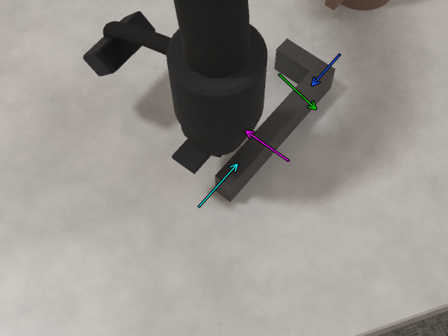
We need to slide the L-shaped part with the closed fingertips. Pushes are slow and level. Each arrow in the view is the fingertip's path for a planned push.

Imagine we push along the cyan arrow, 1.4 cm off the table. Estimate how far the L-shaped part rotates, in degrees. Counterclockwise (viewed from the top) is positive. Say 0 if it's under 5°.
0
